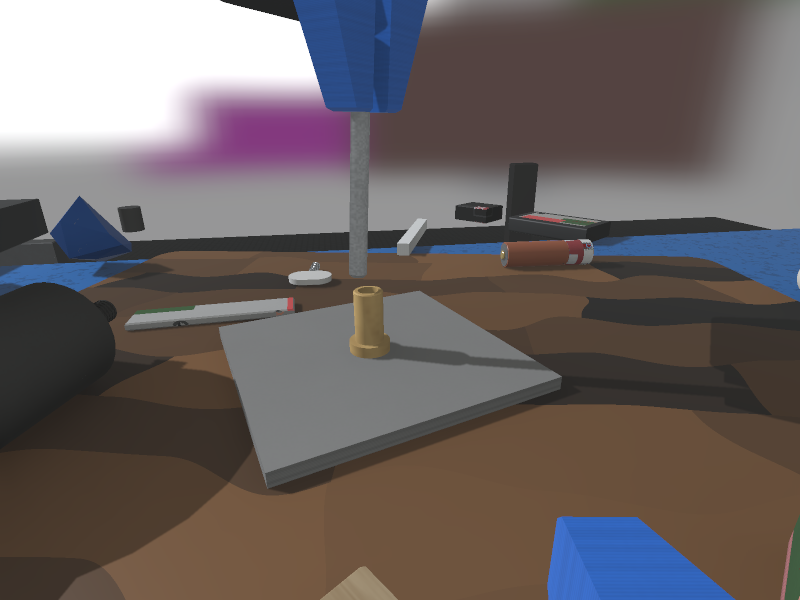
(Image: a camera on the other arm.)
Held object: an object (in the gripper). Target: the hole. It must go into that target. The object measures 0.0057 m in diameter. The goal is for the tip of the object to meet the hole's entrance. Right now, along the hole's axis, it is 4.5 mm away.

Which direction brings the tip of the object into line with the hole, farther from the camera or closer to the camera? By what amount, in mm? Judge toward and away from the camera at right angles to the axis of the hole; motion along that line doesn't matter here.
0.3 mm closer
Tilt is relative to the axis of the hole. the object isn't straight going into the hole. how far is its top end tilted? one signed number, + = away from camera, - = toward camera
+6°
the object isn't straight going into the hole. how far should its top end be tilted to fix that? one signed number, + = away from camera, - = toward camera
-6°
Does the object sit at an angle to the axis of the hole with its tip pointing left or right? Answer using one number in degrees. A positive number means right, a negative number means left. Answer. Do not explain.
-3
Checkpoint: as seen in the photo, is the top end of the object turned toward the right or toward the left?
right
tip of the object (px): [357, 276]
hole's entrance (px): [368, 290]
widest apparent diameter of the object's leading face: 12 px
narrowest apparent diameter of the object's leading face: 2 px
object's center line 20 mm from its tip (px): [358, 213]
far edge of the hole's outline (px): [367, 286]
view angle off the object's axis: 78 degrees
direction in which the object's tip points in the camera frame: [-0.04, 0.97, 0.25]
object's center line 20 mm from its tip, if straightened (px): [355, 214]
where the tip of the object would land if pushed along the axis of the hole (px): [358, 290]
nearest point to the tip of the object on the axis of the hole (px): [367, 276]
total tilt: 7 degrees
